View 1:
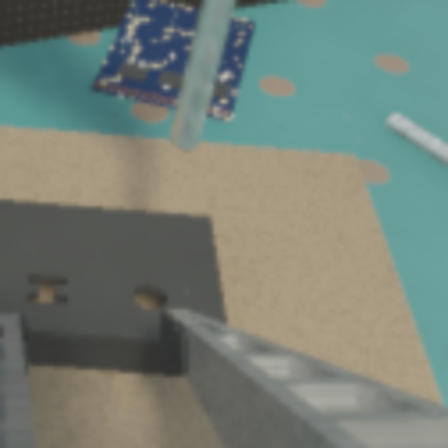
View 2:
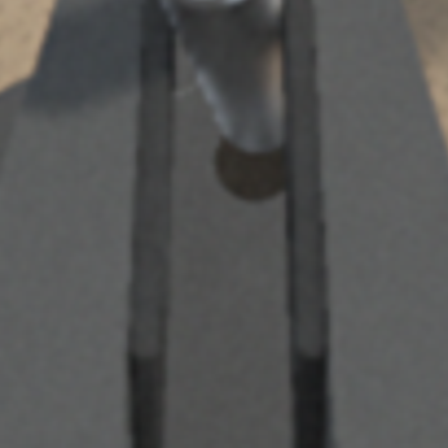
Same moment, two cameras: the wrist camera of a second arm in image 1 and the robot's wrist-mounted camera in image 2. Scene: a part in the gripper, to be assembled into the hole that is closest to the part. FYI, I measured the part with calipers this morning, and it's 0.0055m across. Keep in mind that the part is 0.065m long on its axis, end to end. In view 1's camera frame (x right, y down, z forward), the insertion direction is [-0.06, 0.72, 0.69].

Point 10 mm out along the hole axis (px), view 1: (158, 264)
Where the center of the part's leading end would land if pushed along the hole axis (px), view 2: (252, 167)

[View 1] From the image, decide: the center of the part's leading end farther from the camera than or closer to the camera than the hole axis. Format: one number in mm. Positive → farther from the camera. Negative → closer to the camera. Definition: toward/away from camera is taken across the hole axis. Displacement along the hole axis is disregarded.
0.5

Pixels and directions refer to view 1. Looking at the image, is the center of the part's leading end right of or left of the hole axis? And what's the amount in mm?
0.5 mm left

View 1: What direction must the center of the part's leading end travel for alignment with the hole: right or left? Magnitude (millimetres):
0.5 mm right
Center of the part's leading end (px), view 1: (183, 143)
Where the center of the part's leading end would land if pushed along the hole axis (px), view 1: (148, 295)
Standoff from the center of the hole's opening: 41.2 mm
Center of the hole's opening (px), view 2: (255, 160)

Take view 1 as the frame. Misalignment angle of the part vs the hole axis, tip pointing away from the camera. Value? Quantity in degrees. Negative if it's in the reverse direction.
-3

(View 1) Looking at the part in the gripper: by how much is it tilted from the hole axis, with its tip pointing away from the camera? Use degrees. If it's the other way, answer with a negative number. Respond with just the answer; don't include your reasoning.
-3
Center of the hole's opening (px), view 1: (150, 297)
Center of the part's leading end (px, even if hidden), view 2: (258, 115)
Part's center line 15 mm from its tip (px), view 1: (200, 74)
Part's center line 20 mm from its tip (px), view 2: (246, 78)
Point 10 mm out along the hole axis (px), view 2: (256, 149)

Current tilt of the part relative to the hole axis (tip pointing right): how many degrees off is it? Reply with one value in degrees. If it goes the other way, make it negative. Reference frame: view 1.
-1
